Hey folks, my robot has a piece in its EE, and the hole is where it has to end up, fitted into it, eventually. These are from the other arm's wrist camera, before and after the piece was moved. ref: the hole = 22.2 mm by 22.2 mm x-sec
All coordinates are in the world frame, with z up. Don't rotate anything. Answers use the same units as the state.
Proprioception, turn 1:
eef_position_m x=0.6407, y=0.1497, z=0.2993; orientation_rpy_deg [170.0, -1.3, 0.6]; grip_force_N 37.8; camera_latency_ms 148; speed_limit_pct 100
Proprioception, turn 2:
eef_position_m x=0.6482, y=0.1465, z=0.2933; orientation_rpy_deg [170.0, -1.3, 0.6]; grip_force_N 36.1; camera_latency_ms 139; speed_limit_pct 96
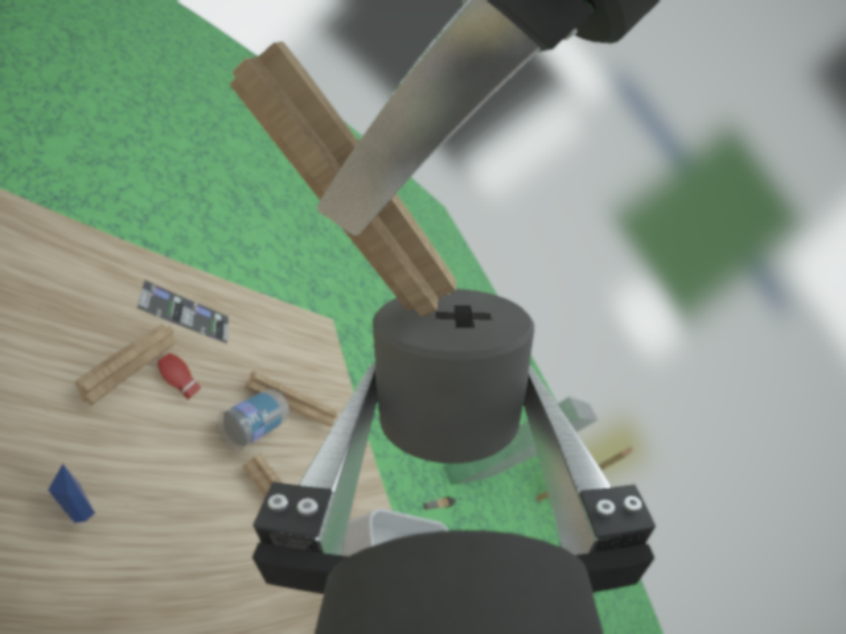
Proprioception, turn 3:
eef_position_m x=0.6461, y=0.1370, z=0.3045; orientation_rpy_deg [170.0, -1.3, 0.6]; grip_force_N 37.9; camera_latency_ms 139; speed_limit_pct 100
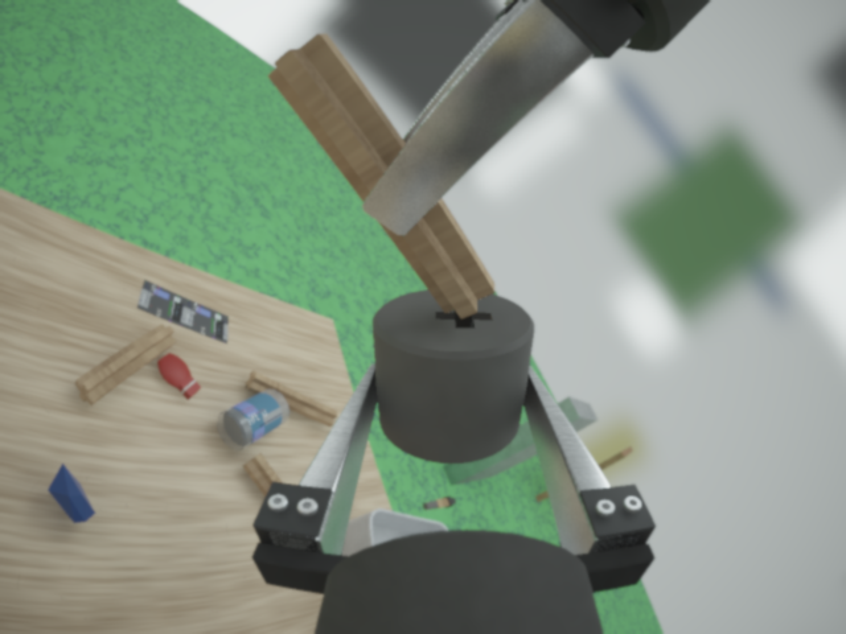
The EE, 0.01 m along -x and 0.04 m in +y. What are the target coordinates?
x=0.6361, y=0.1770, z=0.3045
